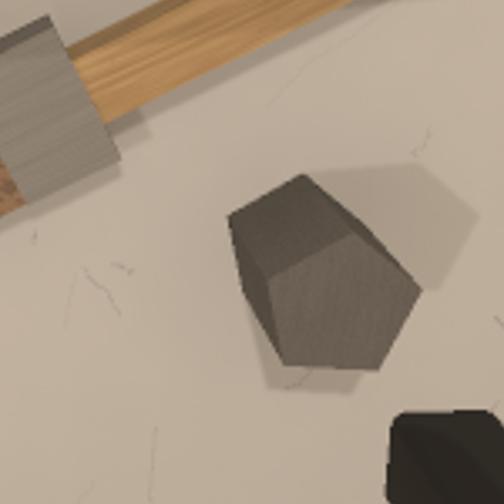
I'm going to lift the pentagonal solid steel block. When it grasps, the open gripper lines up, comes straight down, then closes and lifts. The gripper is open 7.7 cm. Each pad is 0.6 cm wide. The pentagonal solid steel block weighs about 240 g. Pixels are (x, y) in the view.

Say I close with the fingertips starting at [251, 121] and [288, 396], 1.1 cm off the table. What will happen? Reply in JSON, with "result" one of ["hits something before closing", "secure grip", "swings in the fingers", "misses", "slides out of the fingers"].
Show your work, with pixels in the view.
Way in: clear.
The fingers overlap it by 2.5 cm from their tips.
Width at the pads: 2.8 cm
Once gripped, the pads press on it about 20° from head-on.
Weight: about 240 g
Center of mass: [315, 272], 0.9 cm horizontally from the middle of where it's gripped
The pads can hold that.
Answer: {"result": "secure grip"}
